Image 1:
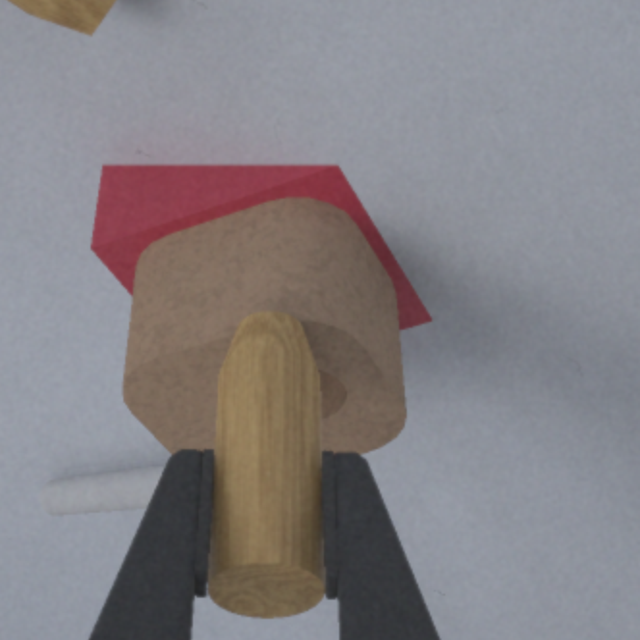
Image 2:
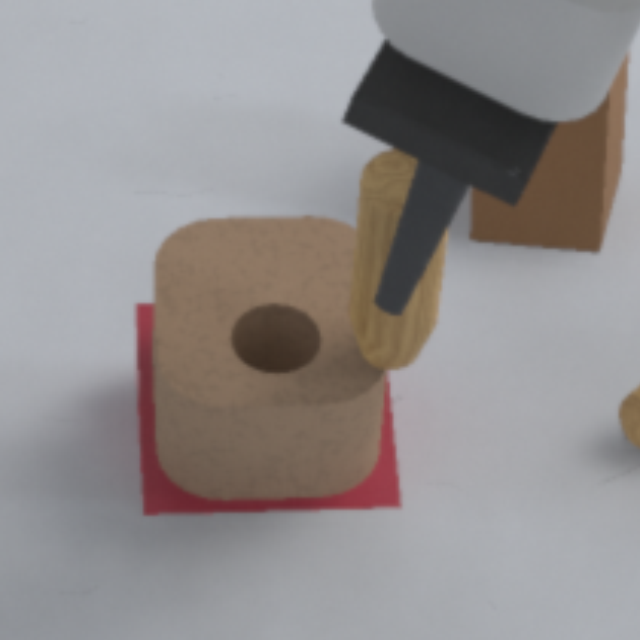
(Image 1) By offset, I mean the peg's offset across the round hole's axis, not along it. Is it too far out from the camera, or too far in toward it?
Too far in toward the camera, 17.5 mm.
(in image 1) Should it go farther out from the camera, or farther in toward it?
Farther out from the camera, 17.5 mm.
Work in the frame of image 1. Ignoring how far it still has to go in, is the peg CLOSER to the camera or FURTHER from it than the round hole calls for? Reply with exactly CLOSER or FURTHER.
CLOSER
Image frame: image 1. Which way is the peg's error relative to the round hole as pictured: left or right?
Left
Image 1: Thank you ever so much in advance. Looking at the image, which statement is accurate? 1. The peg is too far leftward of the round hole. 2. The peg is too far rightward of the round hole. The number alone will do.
1
